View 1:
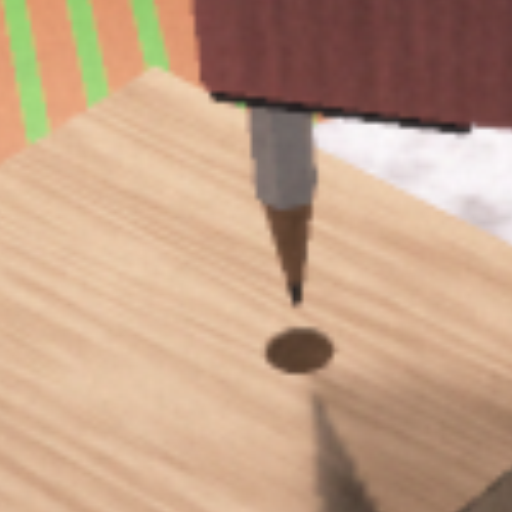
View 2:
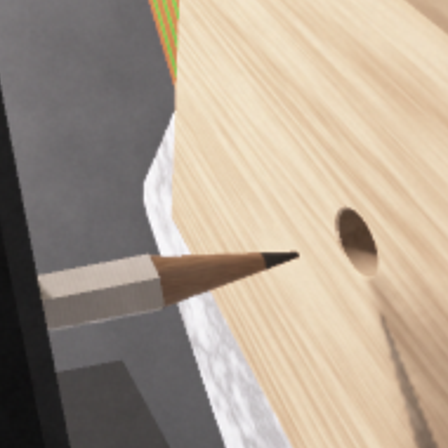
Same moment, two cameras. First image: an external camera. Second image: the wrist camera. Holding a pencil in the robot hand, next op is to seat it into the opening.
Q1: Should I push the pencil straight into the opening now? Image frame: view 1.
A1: Yes. It's lined up and straight, so slide it straight in.
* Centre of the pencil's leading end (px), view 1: (297, 306)
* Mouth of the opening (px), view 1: (299, 350)
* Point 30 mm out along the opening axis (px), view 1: (281, 141)
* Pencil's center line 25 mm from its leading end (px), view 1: (281, 129)
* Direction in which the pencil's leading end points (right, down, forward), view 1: [-0.03, 0.75, 0.66]
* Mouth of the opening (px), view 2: (355, 242)
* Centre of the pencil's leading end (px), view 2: (297, 254)
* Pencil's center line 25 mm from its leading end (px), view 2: (81, 296)
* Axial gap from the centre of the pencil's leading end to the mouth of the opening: 6.6 mm
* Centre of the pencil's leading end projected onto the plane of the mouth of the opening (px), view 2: (356, 243)
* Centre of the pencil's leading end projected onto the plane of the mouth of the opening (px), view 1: (301, 350)
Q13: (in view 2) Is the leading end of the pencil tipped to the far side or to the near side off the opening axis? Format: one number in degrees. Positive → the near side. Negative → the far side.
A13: 0
